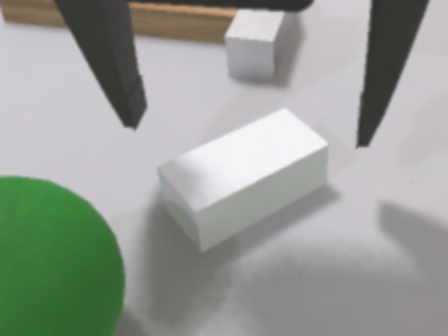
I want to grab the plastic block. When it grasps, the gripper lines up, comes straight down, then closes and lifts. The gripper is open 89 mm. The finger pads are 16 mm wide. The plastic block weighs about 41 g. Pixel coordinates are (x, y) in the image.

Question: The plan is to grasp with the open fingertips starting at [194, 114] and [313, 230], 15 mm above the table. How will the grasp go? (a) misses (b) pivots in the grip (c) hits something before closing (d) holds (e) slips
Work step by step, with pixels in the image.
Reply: Way in: clear.
The fingers overlap it by 9 mm from their tips.
Width at the pads: 30 mm
Once gripped, the pads press on it head-on.
Weight: about 41 g
Center of mass: [246, 175], 2 mm horizontally from the middle of where it's gripped
The pads can hold that.
Answer: d
